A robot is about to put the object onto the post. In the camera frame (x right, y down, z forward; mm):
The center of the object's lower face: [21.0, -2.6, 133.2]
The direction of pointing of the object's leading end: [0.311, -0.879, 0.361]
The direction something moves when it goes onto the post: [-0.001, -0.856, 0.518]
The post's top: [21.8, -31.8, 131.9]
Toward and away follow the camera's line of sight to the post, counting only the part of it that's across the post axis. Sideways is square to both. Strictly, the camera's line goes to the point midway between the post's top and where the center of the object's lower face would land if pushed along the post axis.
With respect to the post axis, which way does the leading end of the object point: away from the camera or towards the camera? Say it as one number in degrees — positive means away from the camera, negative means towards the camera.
-4.9
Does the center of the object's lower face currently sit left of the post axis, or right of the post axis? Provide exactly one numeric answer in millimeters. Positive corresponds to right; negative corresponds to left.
-4
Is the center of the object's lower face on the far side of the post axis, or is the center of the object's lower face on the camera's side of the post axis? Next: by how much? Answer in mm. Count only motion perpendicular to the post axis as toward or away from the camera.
16 mm to the far side
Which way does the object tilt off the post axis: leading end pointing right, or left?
right
